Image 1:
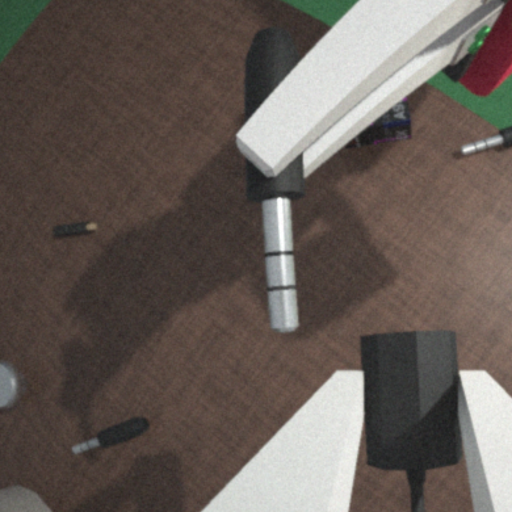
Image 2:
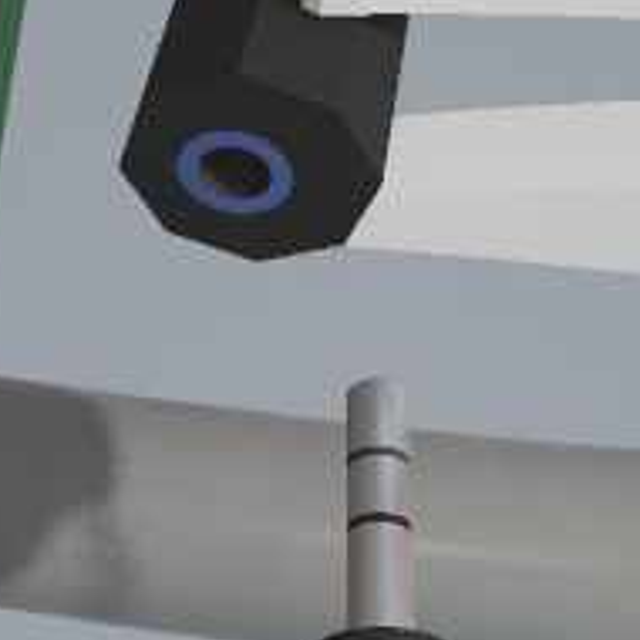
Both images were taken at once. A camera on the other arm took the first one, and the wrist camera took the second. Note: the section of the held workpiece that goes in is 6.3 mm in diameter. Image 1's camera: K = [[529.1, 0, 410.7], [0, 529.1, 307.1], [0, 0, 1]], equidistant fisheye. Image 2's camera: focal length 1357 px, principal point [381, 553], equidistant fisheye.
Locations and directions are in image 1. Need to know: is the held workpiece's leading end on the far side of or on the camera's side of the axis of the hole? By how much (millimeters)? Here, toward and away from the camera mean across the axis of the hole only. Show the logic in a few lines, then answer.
Image 1: tip at [284, 331], hole at [408, 334]
Image 2: tip at [376, 387], hole at [234, 173]
Let g be the gap along the axis, d the offset away from image 1's camera, and s the offset to the right in image 1
s ≈ -29.0 mm
In image 1 it looks 2.1 mm out along the axis: 1.0 g - 0.05 d - 0.01 s = 2.1
In image 2 it looks 19.8 mm across the axis (right is positive): -0.98 d - 0.21 s = 19.8
Solving: g = 1.1 mm, d = -14.0 mm
Final answer: camera's side, 14.0 mm

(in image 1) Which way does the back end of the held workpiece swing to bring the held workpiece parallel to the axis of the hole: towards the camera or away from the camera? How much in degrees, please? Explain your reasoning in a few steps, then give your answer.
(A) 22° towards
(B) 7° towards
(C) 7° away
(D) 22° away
Tip at [284, 331]
50 mm back along its center line: [273, 113]
If it were straight, that would be at [283, 123]
The difference has a component of 12.2 px towards the camera
At about 1.92 px/mm, that's 12.2 / 1.92 = 6.4 mm
Its back end leans asin(6.4 / 50) = 7° that way, so its tip points away from the camera
Final answer: C

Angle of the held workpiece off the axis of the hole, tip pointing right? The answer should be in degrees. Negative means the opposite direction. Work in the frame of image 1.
2
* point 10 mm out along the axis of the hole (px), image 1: [406, 294]
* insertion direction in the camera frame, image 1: [0.06, 0.99, -0.10]
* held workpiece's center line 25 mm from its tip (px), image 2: [380, 606]
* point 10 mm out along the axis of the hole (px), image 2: [213, 256]
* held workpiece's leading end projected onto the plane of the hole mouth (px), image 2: [377, 378]
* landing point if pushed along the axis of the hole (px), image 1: [285, 336]
